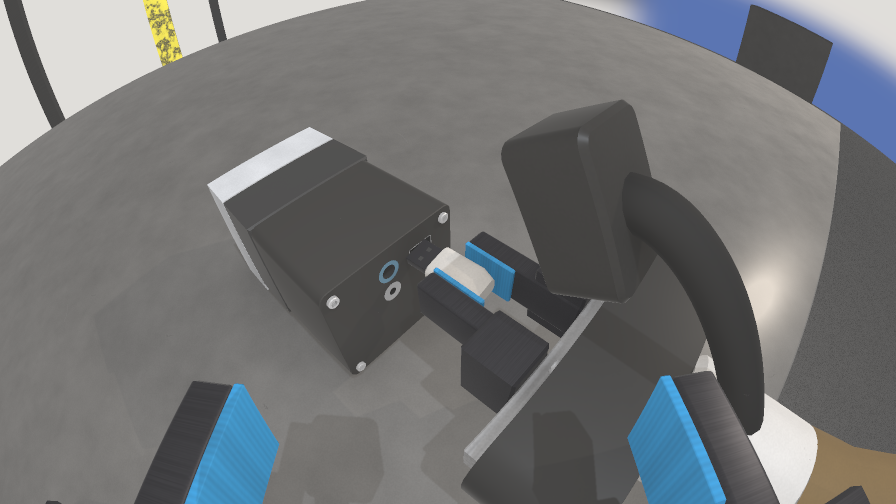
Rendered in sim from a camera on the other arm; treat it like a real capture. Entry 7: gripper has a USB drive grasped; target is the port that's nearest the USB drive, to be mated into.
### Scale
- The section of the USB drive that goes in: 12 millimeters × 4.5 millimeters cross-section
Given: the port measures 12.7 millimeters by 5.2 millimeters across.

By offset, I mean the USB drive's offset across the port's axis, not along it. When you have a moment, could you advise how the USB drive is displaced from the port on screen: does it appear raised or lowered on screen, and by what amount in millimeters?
Lowered, 2.5 mm
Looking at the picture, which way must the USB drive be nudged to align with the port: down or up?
Up
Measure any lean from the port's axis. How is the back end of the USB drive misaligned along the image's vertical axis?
Tilted up
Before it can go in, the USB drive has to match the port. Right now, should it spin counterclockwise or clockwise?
clockwise
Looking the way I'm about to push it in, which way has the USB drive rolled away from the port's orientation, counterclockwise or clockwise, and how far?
Counterclockwise, 10°.
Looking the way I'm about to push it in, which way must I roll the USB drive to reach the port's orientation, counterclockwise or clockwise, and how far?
Clockwise, 10°.
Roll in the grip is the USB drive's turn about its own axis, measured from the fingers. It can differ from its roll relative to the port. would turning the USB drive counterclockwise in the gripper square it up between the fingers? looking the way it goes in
no
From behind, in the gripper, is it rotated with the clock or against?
against
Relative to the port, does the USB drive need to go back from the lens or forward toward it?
Back from the lens, 1.9 mm.
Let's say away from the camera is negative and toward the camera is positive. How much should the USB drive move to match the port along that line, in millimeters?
-1.9 mm
